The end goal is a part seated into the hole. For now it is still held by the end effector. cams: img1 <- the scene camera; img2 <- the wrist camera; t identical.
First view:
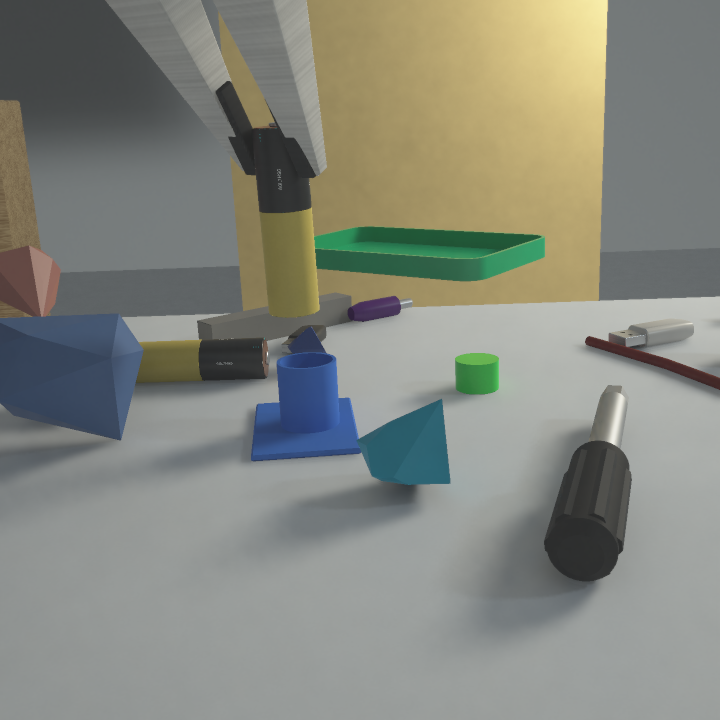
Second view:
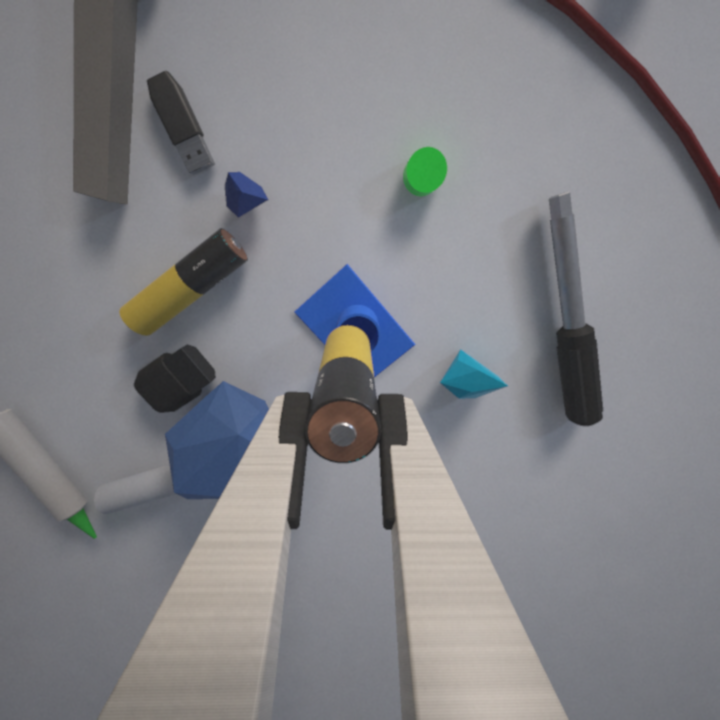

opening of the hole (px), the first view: [306, 360]
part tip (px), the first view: [294, 311]
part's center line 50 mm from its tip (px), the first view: [282, 171]
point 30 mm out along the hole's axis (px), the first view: [301, 279]
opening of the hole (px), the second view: [358, 336]
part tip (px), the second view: [347, 346]
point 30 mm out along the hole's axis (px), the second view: [358, 356]
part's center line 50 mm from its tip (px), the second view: [344, 403]
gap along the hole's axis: 17.7 mm
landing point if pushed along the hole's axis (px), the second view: [348, 336]
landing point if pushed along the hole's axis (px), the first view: [297, 358]

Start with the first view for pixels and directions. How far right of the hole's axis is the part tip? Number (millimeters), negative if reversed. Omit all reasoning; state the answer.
-3.2

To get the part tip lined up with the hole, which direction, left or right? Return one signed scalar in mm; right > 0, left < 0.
3.2

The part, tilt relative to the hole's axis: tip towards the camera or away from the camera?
away

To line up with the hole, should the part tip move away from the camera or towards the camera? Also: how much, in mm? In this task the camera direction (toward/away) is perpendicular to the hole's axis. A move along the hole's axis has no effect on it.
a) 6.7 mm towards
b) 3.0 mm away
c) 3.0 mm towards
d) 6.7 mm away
c

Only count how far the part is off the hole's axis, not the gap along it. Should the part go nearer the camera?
Yes
